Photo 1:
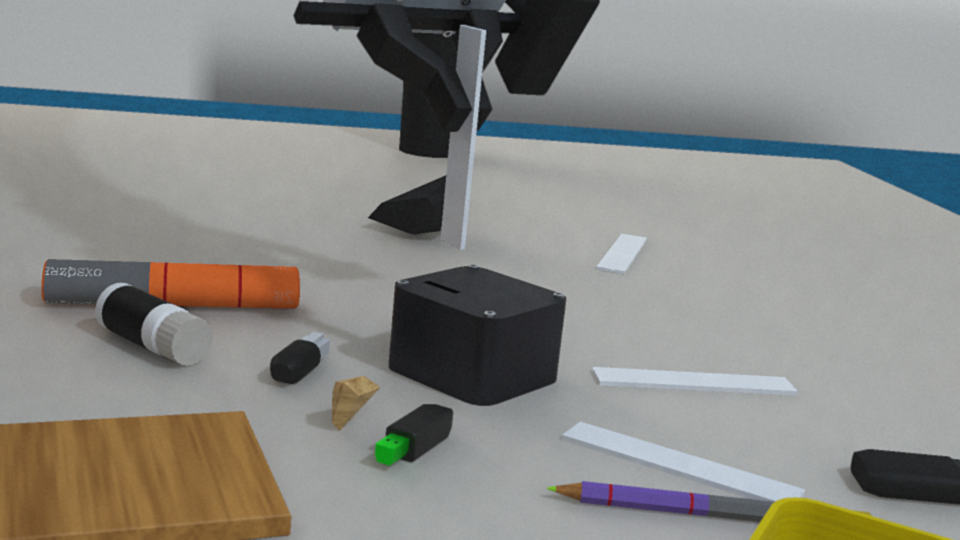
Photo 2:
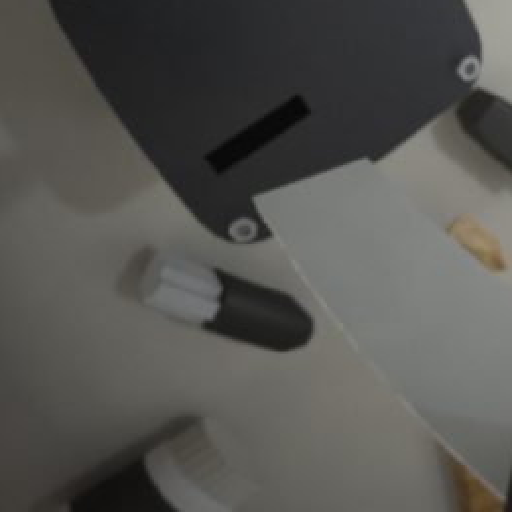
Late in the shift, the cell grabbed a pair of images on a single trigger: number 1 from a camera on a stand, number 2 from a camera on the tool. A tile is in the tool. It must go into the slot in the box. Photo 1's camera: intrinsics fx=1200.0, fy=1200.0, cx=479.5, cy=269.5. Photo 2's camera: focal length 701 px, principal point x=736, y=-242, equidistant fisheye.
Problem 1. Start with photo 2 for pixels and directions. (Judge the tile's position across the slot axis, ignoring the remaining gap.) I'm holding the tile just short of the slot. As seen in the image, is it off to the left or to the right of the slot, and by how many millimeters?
To the right, 3 mm
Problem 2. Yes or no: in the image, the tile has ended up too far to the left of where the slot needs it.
No
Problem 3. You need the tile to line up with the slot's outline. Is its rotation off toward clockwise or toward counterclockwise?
It's off toward clockwise.
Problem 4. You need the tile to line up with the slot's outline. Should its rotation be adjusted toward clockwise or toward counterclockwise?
It should be adjusted toward counterclockwise.
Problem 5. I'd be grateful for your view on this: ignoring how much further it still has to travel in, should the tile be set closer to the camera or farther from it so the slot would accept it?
farther
